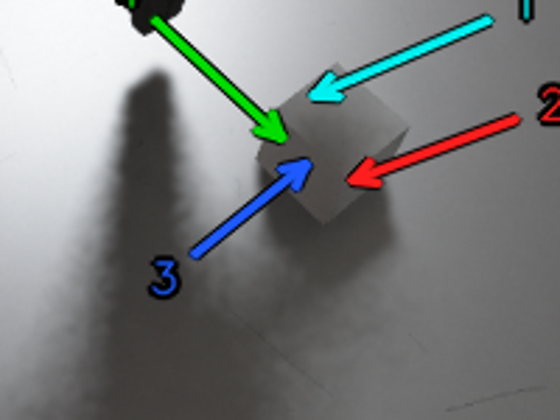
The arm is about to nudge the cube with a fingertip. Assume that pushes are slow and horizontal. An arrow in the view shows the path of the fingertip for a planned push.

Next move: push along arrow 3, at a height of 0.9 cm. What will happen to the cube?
It slides along with almost no turn.
